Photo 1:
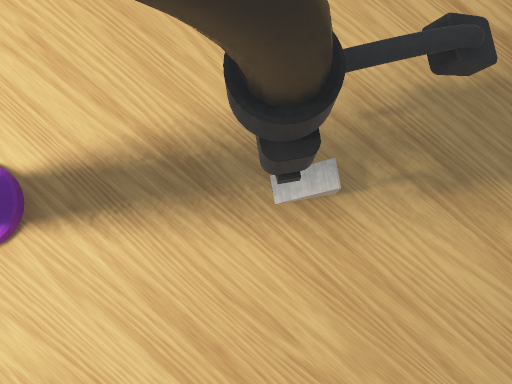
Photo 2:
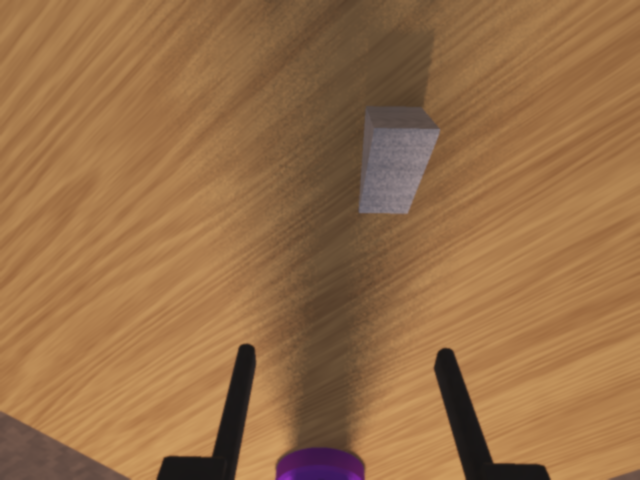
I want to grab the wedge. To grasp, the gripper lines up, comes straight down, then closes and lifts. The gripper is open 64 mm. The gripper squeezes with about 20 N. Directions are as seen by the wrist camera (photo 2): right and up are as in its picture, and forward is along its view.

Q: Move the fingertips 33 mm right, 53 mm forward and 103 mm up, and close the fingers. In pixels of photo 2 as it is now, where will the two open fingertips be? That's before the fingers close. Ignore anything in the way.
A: (339, 113) and (469, 116)

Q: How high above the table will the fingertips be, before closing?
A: 23 mm

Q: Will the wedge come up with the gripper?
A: Yes.

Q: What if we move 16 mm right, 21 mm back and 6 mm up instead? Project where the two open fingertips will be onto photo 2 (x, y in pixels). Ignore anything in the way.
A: (298, 353) and (506, 358)

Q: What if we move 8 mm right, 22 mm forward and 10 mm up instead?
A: (283, 313) and (437, 316)

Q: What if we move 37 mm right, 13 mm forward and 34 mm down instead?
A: (355, 431) and (518, 434)

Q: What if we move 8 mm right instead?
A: (278, 353) and (456, 357)

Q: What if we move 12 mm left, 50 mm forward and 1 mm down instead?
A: (248, 326) and (380, 329)

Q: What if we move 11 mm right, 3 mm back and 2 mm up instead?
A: (287, 348) and (468, 352)

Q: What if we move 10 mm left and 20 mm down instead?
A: (228, 409) and (406, 413)

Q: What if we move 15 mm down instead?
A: (256, 393) and (434, 397)
